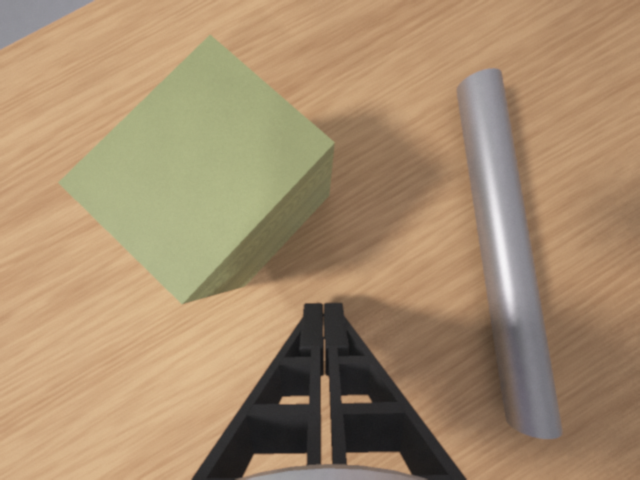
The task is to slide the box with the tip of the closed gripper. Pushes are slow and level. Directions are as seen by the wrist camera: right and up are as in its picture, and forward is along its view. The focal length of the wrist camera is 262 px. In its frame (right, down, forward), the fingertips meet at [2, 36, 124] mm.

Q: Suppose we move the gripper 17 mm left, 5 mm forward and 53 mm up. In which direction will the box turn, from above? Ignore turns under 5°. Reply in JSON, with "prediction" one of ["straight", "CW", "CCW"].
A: {"prediction": "CCW"}

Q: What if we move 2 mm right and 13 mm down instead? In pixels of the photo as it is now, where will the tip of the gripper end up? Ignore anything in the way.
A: [328, 342]
